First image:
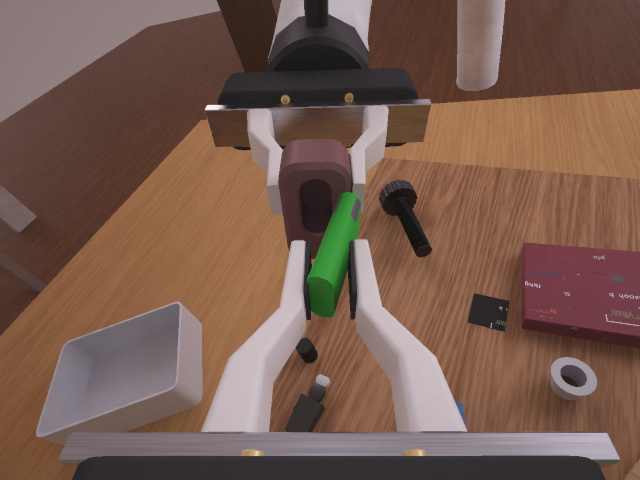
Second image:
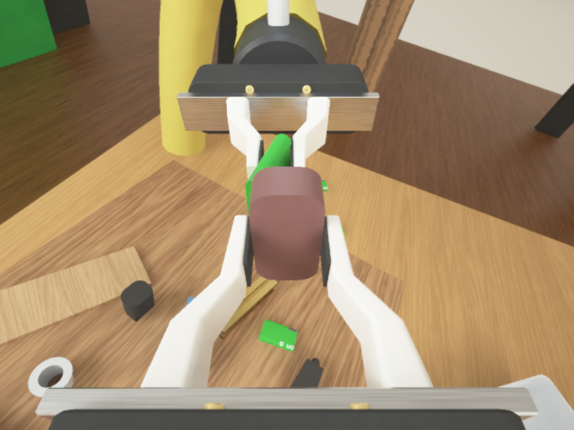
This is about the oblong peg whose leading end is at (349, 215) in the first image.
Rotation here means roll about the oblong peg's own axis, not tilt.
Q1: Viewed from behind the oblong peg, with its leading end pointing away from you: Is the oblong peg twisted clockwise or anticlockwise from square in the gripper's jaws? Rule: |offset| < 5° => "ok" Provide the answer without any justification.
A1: ok

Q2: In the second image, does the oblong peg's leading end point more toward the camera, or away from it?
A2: Toward
